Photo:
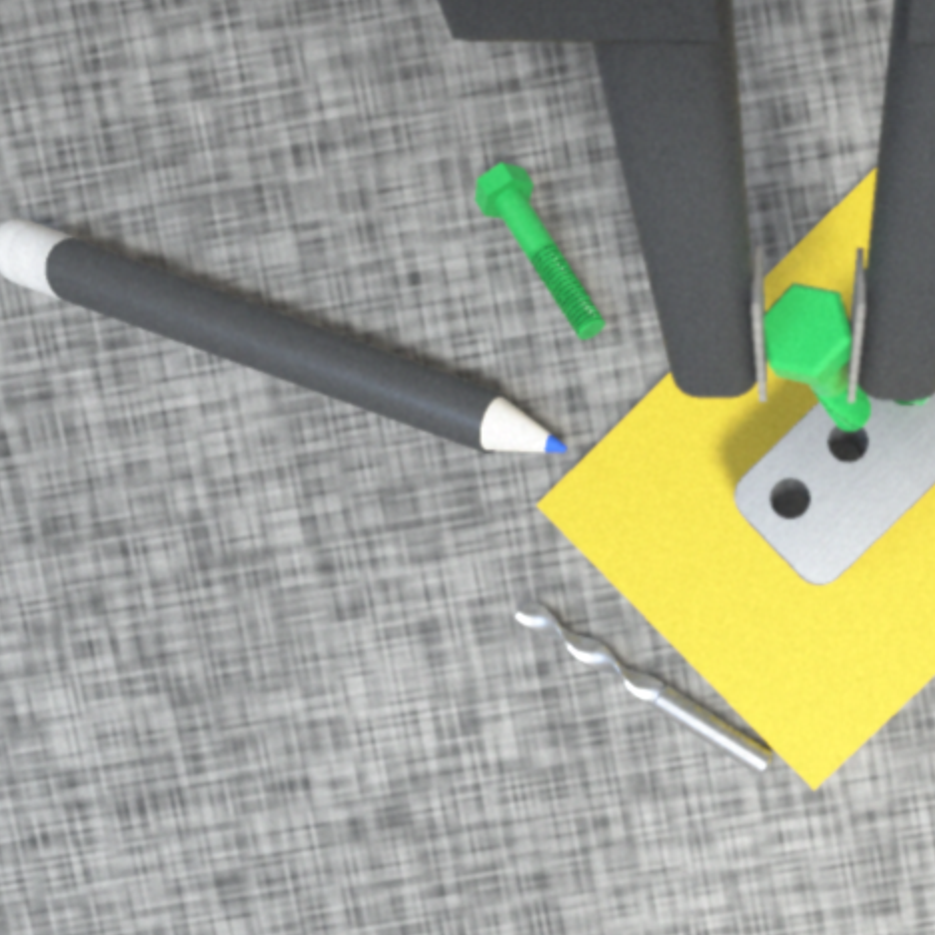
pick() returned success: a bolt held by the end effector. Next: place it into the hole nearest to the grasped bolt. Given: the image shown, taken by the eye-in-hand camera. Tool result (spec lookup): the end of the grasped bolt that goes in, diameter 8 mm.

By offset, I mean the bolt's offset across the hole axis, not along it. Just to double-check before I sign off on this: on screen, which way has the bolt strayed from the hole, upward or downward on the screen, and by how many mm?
Upward, 1.9 mm
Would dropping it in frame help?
Yes
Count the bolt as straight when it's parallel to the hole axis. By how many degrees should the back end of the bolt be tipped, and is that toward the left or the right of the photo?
13°, toward the right.
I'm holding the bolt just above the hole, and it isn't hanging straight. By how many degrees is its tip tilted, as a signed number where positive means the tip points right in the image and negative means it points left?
13°
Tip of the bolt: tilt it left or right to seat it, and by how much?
Left by 13°
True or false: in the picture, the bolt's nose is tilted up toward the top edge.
False
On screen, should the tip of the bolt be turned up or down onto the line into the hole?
up
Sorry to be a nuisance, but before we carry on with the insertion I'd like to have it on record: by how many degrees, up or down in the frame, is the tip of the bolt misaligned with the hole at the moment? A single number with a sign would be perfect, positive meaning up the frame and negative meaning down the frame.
-4°
